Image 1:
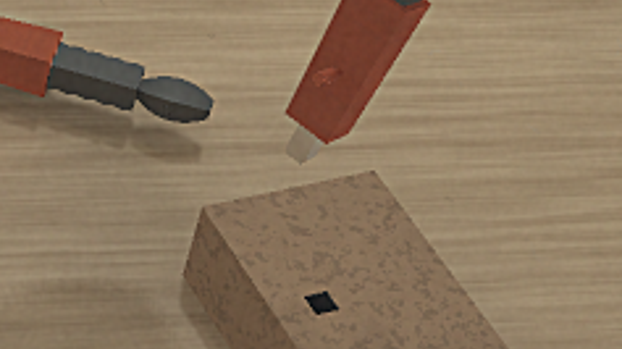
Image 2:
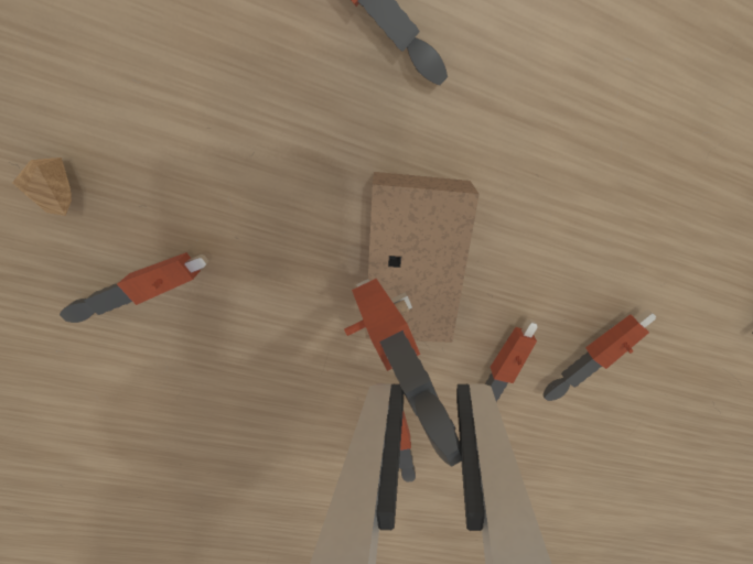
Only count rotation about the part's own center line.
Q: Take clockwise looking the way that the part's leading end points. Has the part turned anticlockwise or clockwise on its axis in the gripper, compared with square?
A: anticlockwise

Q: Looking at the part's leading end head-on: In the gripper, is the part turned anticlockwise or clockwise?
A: clockwise

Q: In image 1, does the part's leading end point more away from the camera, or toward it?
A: away

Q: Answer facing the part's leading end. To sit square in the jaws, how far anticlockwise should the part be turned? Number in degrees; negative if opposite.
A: +18

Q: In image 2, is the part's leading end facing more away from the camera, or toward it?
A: away
